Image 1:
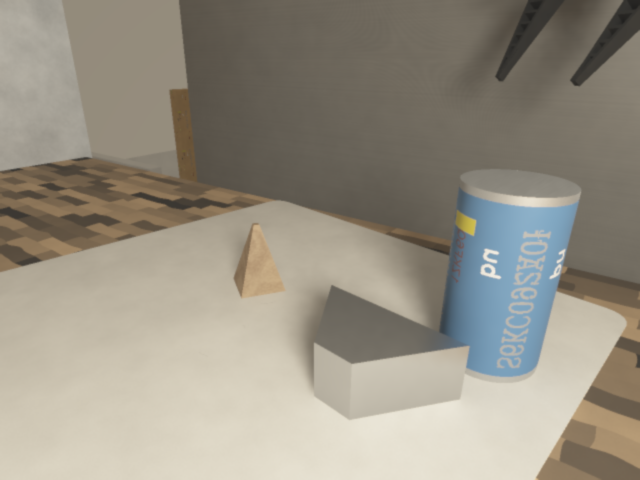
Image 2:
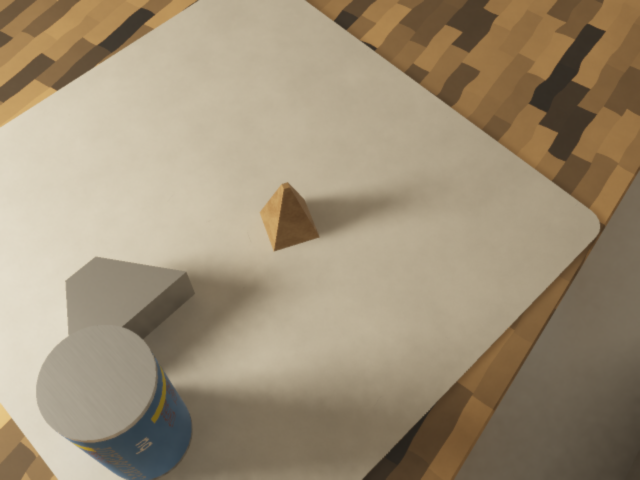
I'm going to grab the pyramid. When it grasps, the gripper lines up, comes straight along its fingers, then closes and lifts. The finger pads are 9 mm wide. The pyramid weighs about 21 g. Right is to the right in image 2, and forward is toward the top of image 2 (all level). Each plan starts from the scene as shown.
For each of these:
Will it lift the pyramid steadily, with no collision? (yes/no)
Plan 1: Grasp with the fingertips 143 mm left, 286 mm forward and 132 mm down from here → yes
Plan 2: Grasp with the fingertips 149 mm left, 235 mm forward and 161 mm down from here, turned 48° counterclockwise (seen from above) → no
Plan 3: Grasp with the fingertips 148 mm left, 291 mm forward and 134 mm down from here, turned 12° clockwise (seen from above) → yes
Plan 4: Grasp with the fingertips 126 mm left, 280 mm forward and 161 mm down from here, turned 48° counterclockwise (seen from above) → no
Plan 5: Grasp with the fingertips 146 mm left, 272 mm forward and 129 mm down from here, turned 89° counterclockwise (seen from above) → yes
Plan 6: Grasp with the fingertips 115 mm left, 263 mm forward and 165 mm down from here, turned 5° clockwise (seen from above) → no
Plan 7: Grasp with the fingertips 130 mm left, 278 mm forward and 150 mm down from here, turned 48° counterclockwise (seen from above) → no
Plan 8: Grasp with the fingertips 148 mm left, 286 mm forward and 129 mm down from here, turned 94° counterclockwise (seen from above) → yes
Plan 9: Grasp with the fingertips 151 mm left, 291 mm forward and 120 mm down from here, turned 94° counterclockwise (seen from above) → yes
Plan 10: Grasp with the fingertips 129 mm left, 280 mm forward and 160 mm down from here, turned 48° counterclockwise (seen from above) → no
